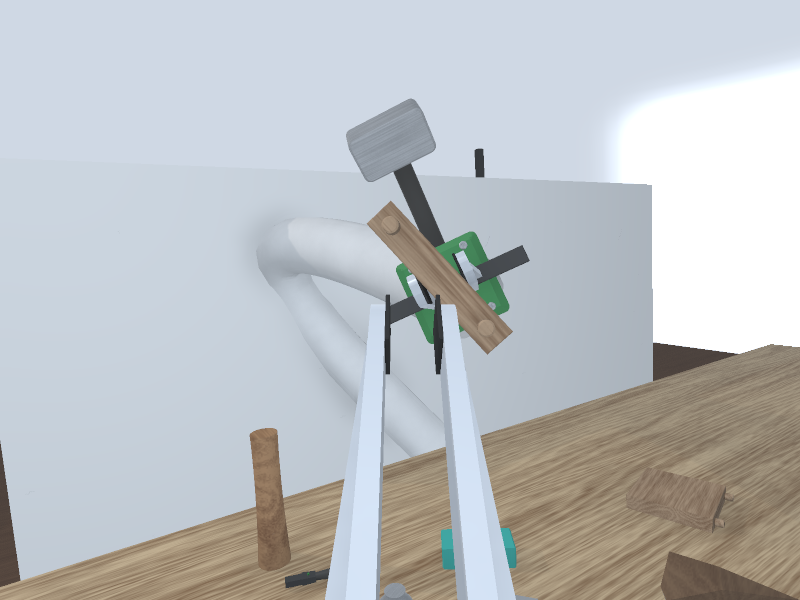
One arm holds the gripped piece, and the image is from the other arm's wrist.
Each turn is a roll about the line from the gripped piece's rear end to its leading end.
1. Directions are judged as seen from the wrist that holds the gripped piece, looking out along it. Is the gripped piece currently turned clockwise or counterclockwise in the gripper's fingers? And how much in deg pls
18° clockwise

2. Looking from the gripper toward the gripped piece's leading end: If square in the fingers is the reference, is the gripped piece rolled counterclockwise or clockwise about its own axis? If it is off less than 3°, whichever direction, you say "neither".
clockwise

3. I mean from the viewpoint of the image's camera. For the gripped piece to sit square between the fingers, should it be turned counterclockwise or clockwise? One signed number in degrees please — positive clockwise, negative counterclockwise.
18

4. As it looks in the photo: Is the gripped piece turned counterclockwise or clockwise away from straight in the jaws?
counterclockwise
